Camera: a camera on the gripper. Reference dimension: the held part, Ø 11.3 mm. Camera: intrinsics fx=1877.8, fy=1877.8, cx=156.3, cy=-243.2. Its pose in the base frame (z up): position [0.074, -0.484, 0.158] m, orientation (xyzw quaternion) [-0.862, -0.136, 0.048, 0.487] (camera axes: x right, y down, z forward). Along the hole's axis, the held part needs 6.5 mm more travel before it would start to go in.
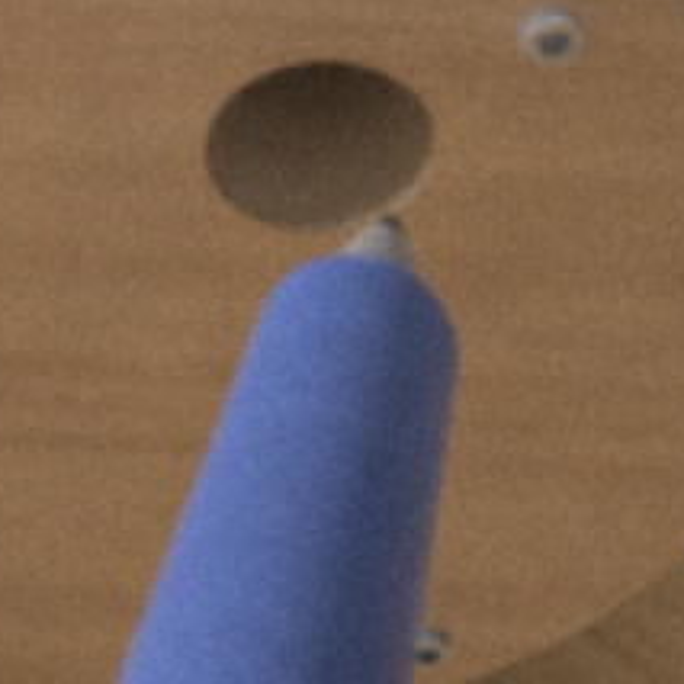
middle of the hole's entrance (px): [320, 150]
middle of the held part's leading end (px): [390, 222]
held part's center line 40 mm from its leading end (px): [298, 571]
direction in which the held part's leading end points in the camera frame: [0.22, -0.15, 0.96]
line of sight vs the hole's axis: 43.5°
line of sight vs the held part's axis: 23.1°
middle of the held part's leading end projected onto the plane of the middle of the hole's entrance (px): [380, 152]

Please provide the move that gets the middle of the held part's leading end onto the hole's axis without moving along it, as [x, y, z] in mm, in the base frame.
[-3.9, -1.1, 0.0]

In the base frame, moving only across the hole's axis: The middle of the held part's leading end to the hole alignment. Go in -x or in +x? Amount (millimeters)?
-x, 3.9 mm

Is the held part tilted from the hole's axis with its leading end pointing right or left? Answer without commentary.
right

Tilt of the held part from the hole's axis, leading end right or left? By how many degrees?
right, 9.5°

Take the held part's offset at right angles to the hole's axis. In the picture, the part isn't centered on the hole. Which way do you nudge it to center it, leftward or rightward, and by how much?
Leftward, 4.0 mm

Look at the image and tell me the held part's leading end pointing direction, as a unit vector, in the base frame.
[-0.02, 0.93, -0.36]

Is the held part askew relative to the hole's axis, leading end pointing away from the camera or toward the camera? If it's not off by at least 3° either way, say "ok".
away

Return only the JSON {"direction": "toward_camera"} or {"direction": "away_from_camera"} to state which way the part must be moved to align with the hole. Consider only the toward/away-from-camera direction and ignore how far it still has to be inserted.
{"direction": "toward_camera"}

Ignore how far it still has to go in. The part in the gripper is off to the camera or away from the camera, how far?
Away from the camera, 0.8 mm.
